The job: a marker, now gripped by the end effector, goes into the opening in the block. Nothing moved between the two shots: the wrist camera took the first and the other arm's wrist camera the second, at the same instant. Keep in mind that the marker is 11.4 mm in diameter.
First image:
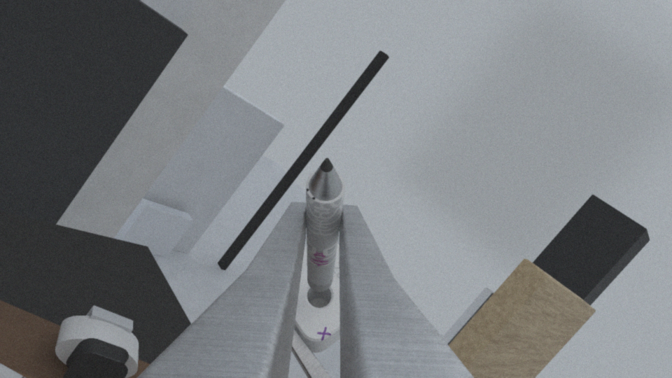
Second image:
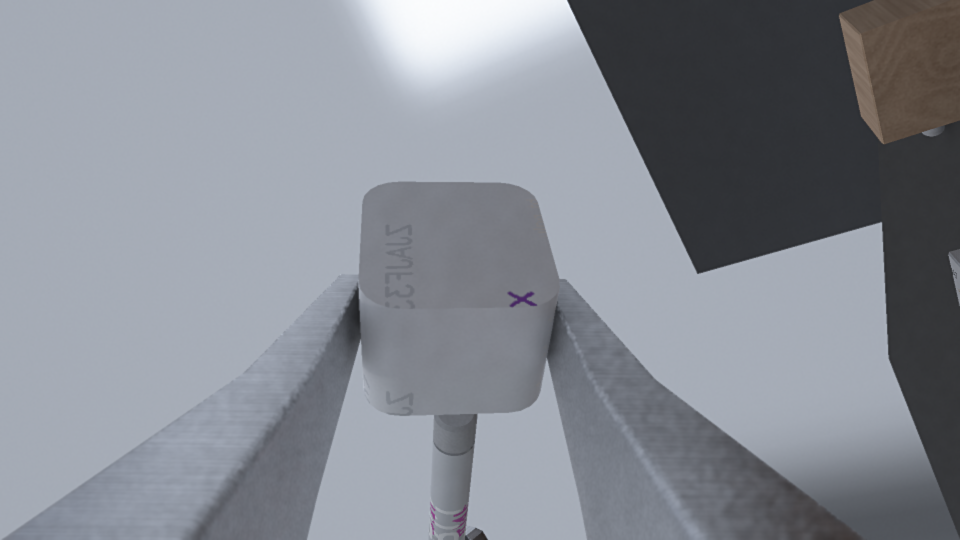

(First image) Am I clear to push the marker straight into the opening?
Not yet. Move the marker 0.9 mm to the near side. Then slide it straight in.
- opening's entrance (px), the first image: (319, 295)
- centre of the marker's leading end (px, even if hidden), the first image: (319, 279)
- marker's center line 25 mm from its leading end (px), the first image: (321, 262)
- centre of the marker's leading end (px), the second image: (455, 412)
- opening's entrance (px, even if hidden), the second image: (462, 355)
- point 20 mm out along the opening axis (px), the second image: (458, 409)
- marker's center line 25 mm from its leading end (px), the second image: (451, 470)
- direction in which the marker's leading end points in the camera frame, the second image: [0.07, -0.78, -0.63]
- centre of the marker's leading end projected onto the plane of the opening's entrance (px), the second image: (460, 352)
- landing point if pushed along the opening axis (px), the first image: (319, 293)
